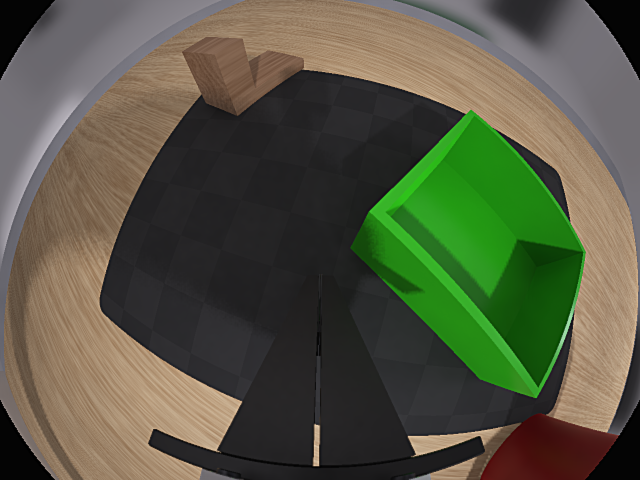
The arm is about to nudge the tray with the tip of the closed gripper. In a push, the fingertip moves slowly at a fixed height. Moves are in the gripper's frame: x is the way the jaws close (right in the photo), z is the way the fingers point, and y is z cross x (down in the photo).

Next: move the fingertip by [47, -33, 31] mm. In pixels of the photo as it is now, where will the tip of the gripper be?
[406, 204]

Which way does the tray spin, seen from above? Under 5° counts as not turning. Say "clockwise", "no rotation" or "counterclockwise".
clockwise
